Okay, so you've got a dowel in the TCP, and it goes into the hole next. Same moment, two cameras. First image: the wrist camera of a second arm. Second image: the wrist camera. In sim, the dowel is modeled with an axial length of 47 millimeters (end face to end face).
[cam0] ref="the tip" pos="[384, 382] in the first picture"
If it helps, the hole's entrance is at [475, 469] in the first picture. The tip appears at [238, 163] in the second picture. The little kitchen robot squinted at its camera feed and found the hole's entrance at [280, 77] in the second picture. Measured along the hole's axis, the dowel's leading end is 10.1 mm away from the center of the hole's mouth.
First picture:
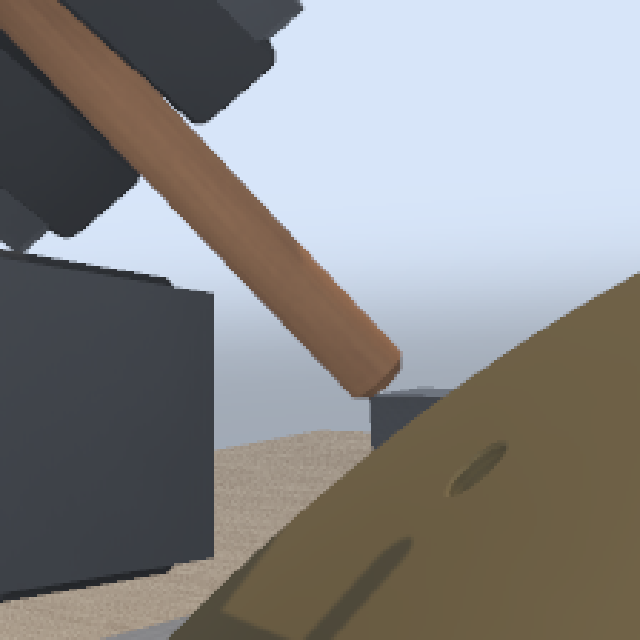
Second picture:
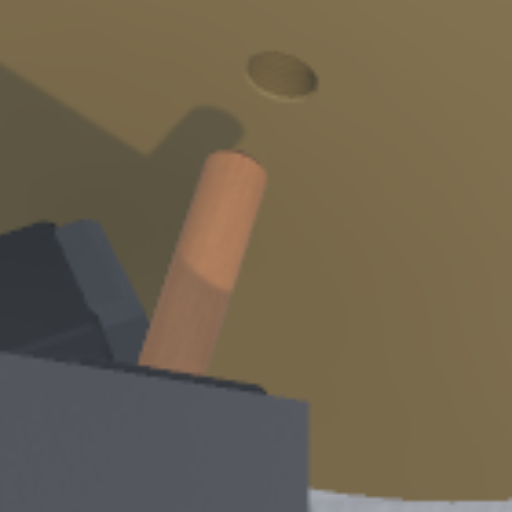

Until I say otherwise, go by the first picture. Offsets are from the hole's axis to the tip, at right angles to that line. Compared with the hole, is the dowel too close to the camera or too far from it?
Too far
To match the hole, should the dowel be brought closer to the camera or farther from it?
Closer
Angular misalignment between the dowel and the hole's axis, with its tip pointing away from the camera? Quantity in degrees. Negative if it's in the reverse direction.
-1
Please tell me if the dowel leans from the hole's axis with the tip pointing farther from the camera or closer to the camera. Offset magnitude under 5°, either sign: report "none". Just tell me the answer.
none
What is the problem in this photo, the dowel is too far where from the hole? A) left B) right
A
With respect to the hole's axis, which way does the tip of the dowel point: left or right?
Right
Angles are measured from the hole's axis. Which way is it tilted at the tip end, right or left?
right
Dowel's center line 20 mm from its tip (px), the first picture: [213, 201]
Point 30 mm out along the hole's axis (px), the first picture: [232, 189]
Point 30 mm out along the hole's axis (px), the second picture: [205, 367]
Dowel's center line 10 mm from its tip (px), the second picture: [207, 259]
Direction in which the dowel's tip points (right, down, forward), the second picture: [0.20, -0.88, 0.44]
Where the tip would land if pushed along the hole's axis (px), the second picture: [263, 70]
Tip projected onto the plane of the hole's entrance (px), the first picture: [463, 473]
